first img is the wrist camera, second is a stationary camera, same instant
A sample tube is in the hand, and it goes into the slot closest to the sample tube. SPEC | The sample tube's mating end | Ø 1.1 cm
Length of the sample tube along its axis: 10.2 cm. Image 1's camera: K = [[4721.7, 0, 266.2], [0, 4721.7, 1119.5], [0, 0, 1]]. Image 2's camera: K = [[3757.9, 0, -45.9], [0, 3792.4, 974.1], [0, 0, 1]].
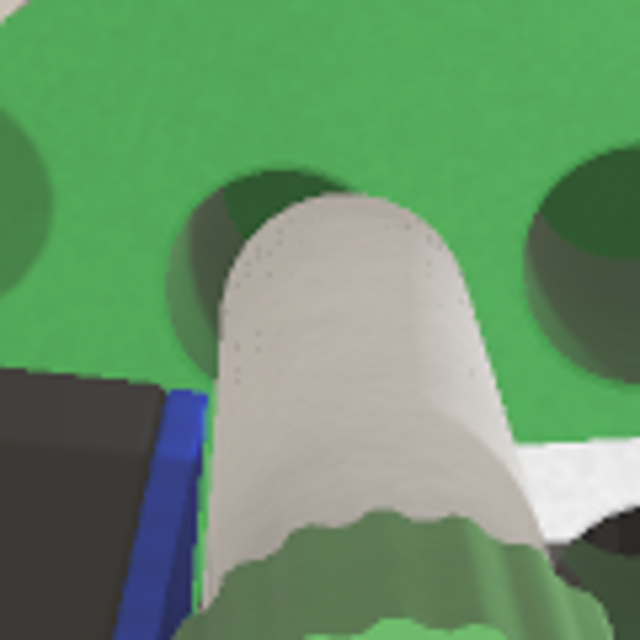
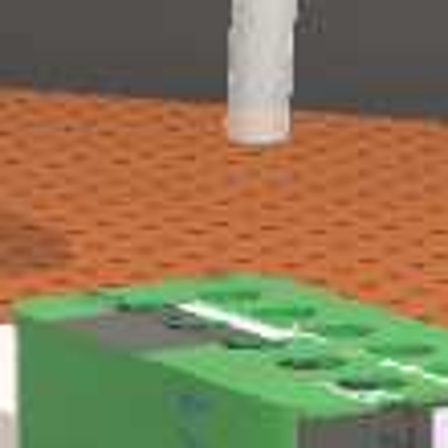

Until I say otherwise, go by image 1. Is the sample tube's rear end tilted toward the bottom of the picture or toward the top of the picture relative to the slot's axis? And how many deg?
1° up
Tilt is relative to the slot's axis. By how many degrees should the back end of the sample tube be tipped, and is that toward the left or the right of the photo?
3°, toward the left.
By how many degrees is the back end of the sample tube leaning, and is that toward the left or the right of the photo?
3°, toward the right.
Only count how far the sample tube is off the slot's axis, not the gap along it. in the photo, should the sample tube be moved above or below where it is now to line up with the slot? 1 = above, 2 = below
2
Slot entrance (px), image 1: (281, 289)
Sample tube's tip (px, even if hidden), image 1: (345, 316)
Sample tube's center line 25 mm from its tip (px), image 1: (355, 403)
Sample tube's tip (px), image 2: (256, 137)
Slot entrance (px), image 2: (229, 294)
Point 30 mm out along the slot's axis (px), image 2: (230, 125)
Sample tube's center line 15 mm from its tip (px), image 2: (261, 51)
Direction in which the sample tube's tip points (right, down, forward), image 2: [-0.02, 0.91, 0.41]
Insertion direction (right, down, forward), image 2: [0.02, 0.93, 0.37]
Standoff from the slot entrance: 28.3 mm
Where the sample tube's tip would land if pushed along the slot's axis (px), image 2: (255, 297)
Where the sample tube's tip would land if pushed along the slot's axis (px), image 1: (367, 231)
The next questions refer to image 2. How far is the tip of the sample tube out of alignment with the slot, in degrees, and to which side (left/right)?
2 degrees, left
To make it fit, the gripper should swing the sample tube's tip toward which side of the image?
Right
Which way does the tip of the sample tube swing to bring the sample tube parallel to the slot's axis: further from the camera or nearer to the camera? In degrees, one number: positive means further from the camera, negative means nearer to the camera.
-2
